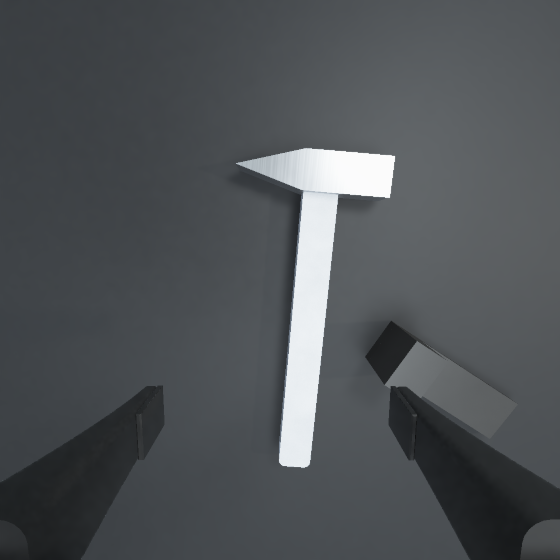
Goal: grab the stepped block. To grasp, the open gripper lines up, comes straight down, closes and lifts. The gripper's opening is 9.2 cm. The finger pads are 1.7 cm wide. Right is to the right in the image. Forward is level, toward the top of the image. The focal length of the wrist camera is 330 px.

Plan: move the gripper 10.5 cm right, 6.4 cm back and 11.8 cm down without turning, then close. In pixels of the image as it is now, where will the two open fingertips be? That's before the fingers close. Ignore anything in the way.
(351, 402) and (466, 402)

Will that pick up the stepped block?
No

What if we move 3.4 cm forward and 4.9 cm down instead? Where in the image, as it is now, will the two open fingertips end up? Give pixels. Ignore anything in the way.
(191, 297) and (361, 298)

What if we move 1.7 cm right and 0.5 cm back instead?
(207, 416) and (430, 416)
